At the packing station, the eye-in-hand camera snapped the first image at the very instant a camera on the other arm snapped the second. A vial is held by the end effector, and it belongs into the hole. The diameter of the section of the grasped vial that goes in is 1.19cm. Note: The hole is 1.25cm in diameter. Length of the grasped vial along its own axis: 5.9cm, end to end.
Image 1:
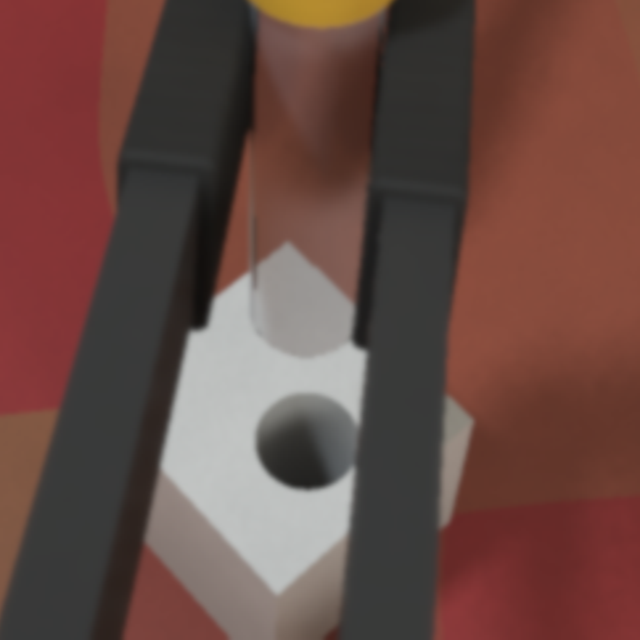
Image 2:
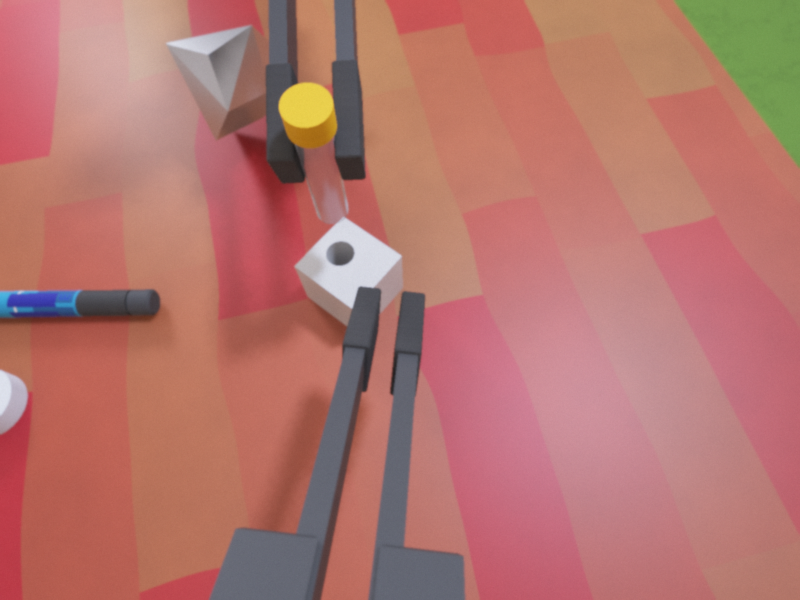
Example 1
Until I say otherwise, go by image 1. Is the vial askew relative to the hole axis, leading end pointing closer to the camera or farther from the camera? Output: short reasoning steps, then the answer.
If it were straight, the vial would be seen about 29° from end-on
It's seen about 36° from end-on
Its top leans 36 - 29 = 7° farther from the camera, so its leading end points closer to the camera
Answer: Closer
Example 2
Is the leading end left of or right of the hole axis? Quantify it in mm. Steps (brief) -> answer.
Leading end at (305, 314), hole at (307, 440)
Gap along the axis ≈ 30.4 mm
Pushed straight in, it lands at (296, 441)
Its miss has a component of 10.2 px left
Scale that way ≈ 8.43 px/mm
Offset = 10.2 / 8.43 = 1.2 mm
Answer: Left, 1.2 mm
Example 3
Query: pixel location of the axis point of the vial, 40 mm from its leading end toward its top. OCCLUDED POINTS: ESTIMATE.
(316, 46)
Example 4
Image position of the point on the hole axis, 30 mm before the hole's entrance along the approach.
(317, 315)
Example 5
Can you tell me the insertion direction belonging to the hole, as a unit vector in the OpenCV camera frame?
[-0.06, 0.63, 0.78]
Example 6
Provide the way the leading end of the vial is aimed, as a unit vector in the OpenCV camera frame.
[-0.04, 0.72, 0.69]
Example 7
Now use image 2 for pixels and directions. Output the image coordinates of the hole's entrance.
(340, 253)
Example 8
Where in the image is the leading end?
(332, 211)
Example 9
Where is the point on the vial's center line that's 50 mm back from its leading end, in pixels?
(311, 125)
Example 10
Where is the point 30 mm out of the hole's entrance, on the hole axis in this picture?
(329, 212)
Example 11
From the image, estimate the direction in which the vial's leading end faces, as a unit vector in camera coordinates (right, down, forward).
[-0.01, 0.31, 0.95]
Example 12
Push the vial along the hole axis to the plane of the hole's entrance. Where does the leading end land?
(343, 252)
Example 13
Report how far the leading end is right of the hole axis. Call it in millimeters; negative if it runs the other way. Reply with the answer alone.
1.2
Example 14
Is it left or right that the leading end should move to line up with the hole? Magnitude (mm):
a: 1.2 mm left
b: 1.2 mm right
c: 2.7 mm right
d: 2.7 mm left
a
